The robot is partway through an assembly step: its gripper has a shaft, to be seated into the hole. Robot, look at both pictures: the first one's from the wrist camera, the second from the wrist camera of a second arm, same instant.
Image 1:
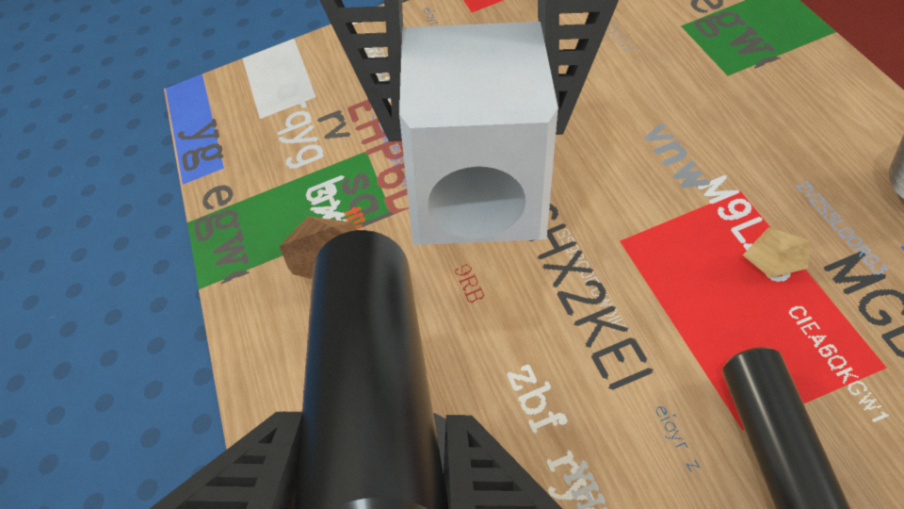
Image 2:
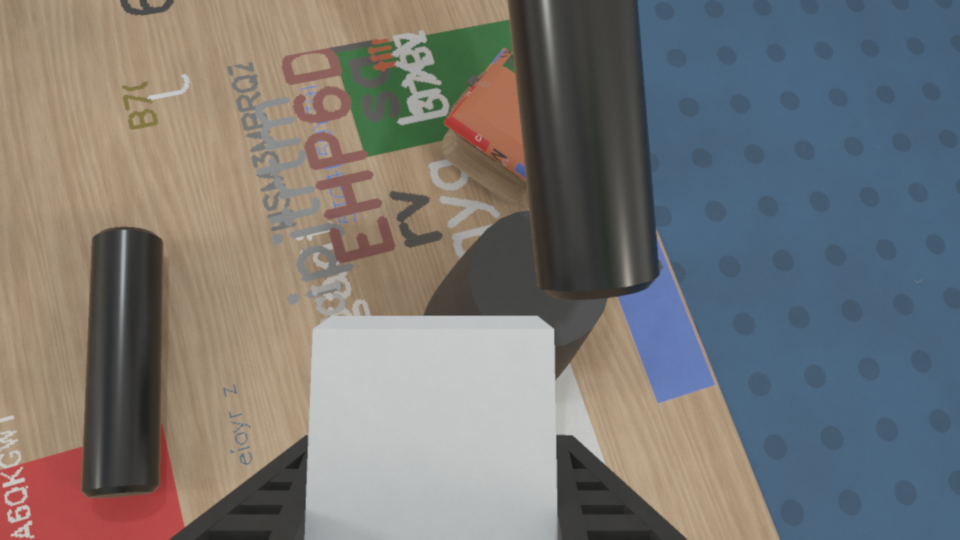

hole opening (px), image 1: x=476, y=204
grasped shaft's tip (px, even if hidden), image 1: x=361, y=269
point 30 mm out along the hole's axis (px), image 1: x=483, y=300
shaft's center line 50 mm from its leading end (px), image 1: x=367, y=397
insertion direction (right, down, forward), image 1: [-0.03, -0.73, 0.68]
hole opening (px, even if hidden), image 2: x=445, y=333
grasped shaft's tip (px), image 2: x=598, y=289
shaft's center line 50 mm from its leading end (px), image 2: x=573, y=20
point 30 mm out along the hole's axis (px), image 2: x=447, y=170
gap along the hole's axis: 9.8 mm
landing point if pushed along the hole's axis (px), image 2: x=600, y=340
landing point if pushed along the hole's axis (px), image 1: x=363, y=240
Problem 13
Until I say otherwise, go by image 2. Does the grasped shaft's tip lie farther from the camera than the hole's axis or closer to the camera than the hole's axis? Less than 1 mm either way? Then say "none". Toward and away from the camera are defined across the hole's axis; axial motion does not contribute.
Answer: farther
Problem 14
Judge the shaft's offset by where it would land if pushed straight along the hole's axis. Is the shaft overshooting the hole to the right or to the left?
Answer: right
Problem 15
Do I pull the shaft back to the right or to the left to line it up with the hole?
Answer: left
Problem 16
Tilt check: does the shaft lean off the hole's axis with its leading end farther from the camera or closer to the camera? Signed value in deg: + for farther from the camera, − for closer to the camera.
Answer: 20
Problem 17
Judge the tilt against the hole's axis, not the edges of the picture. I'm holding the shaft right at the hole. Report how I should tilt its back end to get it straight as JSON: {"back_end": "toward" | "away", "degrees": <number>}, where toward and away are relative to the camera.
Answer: {"back_end": "away", "degrees": 20}
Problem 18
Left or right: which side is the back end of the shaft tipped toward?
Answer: Left
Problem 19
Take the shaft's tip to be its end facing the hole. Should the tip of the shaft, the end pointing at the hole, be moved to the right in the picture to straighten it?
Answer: No
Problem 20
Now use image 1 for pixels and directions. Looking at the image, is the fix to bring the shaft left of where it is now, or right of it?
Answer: The fix is to bring it right.
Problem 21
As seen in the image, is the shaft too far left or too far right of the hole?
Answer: Too far left
